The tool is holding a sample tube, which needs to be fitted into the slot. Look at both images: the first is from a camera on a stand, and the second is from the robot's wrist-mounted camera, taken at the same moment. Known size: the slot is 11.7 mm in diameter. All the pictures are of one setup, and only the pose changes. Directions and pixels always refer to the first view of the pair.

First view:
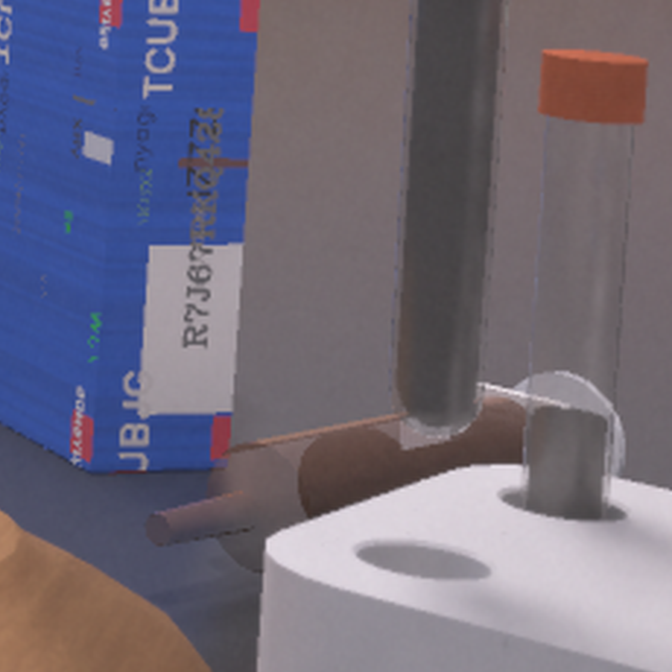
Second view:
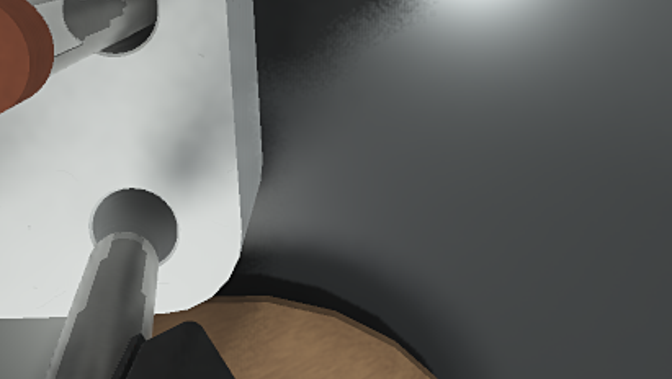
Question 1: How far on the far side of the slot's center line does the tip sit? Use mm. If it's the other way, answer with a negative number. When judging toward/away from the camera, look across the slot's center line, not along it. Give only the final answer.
-2
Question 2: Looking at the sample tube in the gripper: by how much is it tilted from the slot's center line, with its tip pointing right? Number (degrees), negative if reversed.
0.4
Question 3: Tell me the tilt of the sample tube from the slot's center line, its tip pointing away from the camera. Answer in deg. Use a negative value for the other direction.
10.9
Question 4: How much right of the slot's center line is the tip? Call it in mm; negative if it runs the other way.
0
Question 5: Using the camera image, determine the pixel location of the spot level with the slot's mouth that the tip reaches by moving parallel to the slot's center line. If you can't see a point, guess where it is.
(424, 564)
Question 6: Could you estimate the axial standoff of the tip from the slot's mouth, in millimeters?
12

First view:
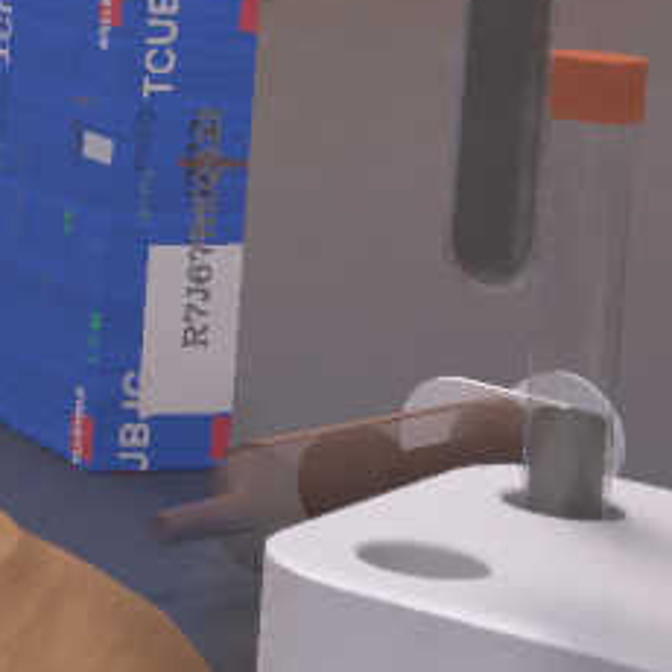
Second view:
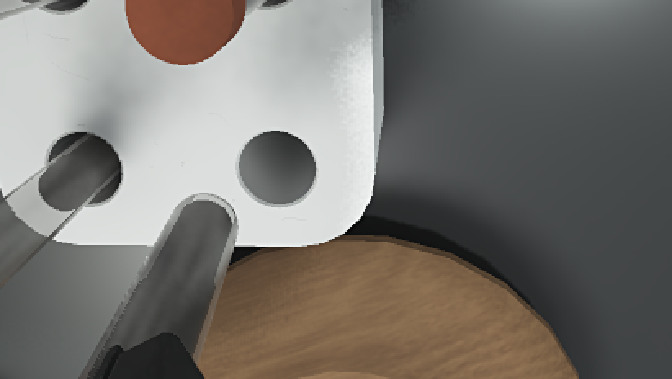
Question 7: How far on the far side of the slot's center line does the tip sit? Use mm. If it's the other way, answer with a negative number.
3
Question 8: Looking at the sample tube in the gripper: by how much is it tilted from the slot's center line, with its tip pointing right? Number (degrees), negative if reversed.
-0.5
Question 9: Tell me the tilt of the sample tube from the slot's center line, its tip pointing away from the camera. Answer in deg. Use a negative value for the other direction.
6.6
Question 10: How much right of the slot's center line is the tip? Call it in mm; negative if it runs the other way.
4
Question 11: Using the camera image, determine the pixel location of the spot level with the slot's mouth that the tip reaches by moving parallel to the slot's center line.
(469, 555)
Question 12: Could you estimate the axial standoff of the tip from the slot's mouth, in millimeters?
23

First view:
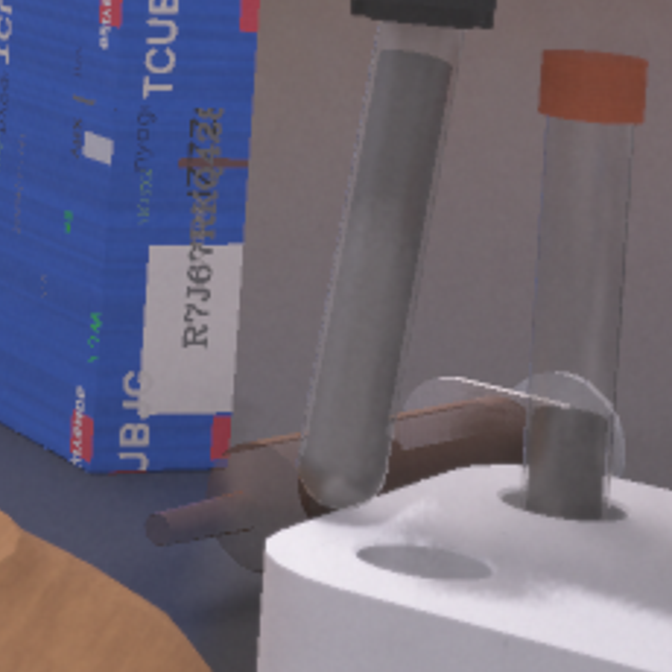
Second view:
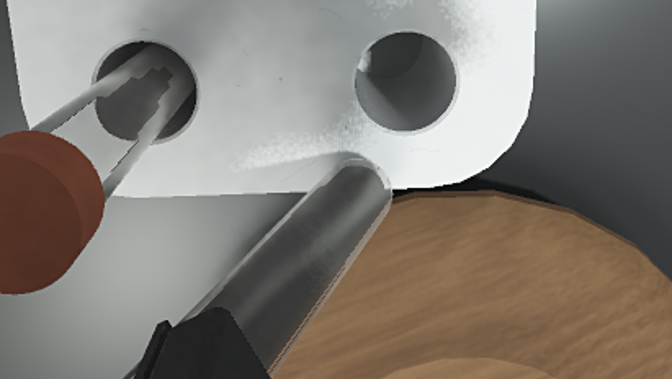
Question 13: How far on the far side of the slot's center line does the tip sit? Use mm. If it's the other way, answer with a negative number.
9
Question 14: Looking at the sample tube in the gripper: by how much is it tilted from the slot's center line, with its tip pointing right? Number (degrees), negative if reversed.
-6.2
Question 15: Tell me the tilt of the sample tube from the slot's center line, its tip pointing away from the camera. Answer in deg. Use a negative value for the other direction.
-18.4
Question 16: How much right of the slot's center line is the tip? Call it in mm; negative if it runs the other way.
-8
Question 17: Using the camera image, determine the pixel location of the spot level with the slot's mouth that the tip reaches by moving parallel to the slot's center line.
(332, 520)
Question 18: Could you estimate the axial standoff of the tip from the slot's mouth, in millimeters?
1

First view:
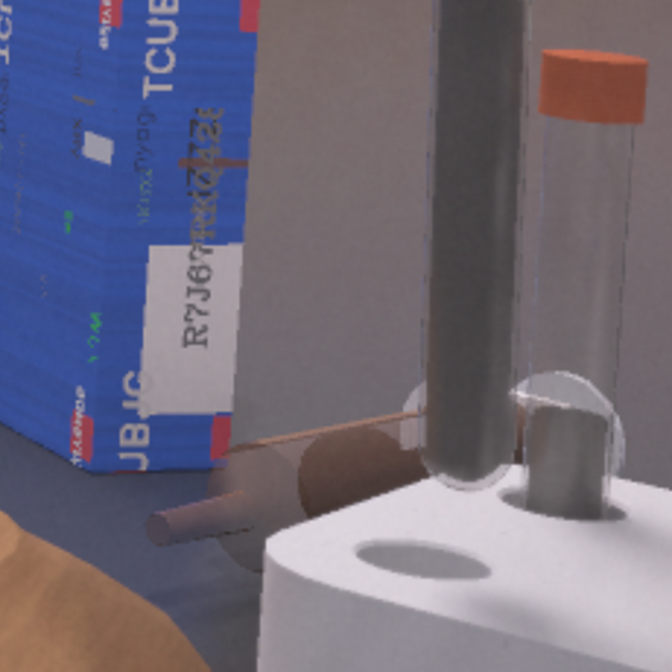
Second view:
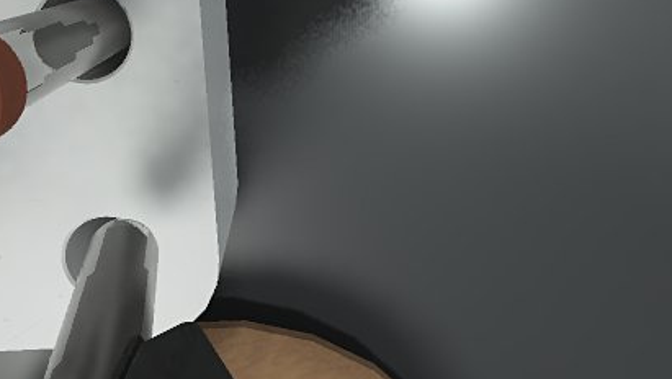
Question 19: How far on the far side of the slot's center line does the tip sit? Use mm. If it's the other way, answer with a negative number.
-6
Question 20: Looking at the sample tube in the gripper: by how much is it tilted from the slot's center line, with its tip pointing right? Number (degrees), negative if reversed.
1.7
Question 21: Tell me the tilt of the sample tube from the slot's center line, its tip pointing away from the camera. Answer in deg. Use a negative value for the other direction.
7.9
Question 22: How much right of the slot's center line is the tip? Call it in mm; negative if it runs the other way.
3
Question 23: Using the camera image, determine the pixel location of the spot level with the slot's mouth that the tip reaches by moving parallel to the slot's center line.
(457, 582)
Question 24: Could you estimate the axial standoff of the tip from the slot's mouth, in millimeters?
8

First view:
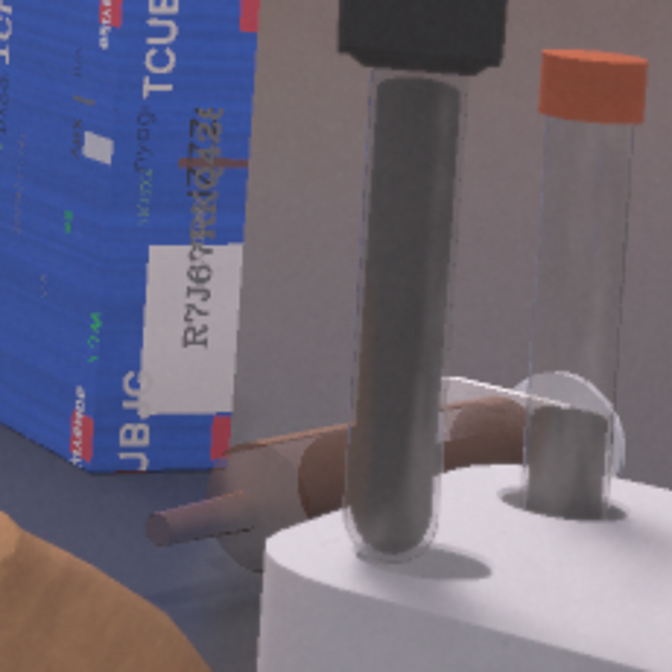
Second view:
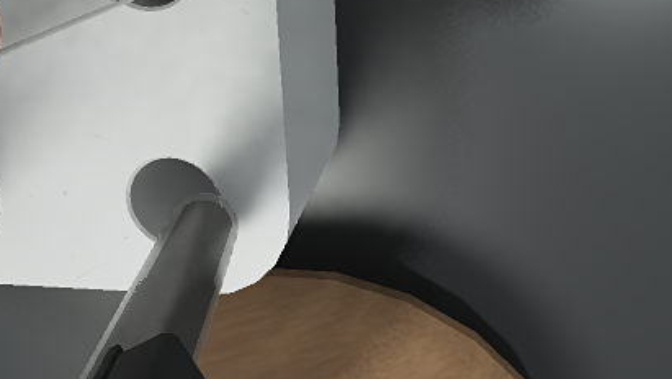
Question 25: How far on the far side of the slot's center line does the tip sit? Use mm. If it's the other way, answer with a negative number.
-4
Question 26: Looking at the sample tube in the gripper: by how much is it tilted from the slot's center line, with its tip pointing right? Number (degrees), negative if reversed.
0.1
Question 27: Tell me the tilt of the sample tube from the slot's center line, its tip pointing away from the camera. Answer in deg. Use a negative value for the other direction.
11.5
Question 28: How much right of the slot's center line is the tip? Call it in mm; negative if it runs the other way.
-3
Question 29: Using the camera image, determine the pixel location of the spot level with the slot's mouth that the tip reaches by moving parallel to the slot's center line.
(387, 564)
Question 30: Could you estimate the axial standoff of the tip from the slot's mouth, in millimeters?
1
